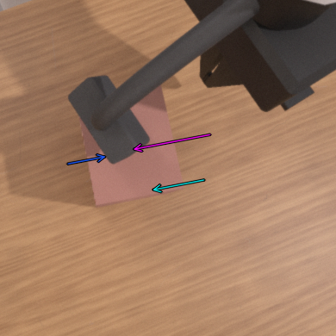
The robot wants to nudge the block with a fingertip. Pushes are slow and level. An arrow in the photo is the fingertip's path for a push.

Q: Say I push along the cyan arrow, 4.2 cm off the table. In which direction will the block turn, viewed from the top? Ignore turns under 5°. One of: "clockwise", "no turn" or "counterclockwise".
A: clockwise
